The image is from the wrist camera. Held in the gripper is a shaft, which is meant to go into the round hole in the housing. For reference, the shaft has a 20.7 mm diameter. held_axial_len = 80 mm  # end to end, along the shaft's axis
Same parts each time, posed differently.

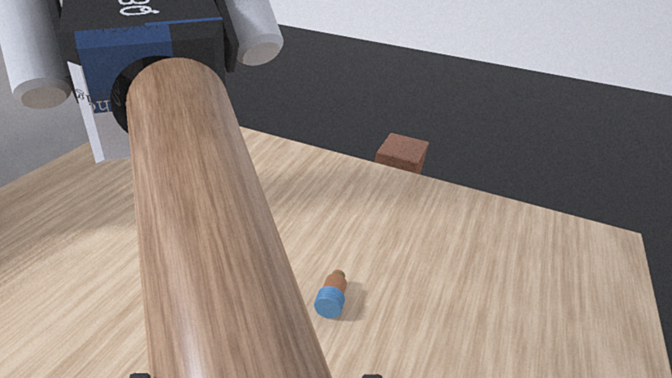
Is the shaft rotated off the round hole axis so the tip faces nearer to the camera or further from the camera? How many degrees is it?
0 deg
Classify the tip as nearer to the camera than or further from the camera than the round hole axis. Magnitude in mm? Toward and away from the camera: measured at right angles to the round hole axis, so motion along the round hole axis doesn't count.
1.6 mm nearer
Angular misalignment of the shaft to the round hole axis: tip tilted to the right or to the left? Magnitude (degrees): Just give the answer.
0 deg
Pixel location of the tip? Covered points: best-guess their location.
(178,106)
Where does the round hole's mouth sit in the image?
(161,102)
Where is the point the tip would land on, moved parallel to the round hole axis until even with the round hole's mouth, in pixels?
(175,93)
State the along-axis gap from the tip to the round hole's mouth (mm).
5.3

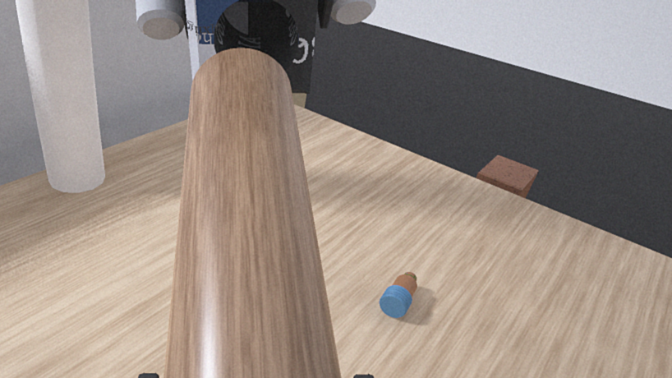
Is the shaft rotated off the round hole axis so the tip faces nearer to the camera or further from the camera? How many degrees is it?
1 deg nearer
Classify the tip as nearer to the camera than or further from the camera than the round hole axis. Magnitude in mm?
0.1 mm nearer
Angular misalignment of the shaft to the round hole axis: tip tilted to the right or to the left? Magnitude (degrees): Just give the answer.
3 deg left
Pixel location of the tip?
(241,96)
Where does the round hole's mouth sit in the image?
(256,41)
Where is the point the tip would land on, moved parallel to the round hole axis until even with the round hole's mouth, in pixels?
(244,40)
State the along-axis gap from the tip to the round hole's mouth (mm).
26.6

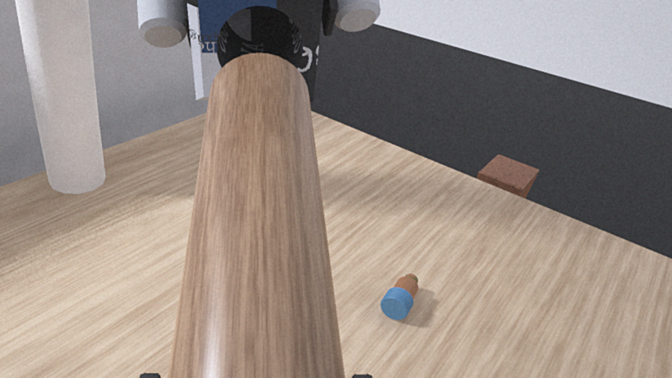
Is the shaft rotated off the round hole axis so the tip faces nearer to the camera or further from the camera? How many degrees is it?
0 deg
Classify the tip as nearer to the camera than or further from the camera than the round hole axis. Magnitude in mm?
0.1 mm nearer
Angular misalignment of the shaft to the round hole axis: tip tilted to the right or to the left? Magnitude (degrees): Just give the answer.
0 deg
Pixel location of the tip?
(259,100)
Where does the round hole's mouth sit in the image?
(259,50)
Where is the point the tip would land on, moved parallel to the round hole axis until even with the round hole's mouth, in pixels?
(259,50)
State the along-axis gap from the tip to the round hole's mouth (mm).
23.7
